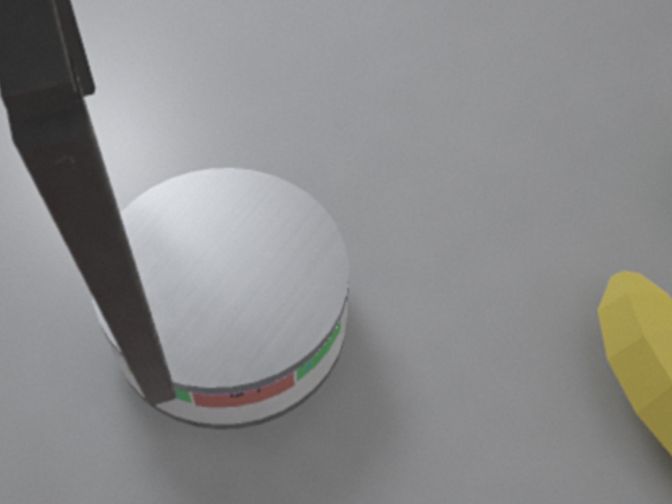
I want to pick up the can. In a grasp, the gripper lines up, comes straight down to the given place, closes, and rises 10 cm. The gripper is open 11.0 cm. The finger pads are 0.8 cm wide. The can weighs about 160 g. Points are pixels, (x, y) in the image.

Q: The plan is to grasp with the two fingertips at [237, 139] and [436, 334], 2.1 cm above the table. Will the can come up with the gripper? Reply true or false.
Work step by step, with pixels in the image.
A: Way in: clear.
The fingers overlap it by 1.4 cm from their tips.
They only catch its edge, so the first finger pushes it aside.
Answer: false
